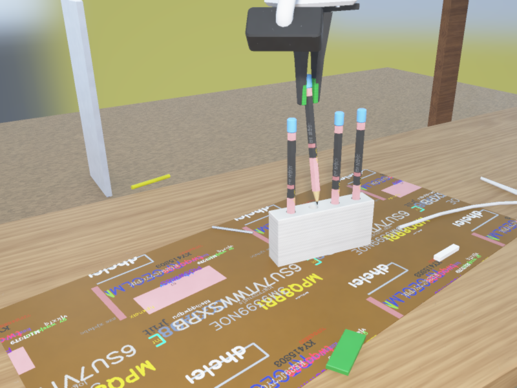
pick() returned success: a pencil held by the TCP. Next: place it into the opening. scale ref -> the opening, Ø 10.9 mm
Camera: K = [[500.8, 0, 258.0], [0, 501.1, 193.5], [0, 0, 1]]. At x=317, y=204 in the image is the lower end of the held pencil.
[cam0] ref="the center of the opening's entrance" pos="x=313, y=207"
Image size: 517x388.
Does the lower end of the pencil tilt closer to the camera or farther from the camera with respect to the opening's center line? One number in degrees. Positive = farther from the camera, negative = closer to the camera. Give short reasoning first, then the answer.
If it were straight, the pencil would be seen about 64° from end-on
It's seen about 74° from end-on
Its rear end leans 74 - 64 = 10° farther from the camera, so its lower end points closer to the camera
So: -10

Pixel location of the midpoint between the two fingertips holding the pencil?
x=308, y=103

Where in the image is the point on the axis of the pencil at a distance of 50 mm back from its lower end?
x=313, y=159

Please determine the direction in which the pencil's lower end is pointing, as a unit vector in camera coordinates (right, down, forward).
[0.11, 0.96, 0.25]

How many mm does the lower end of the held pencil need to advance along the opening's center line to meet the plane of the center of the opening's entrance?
6.5 mm

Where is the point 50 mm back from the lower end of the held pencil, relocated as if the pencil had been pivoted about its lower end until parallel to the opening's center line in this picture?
x=318, y=161

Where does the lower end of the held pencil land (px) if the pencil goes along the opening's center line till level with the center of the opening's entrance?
x=317, y=209
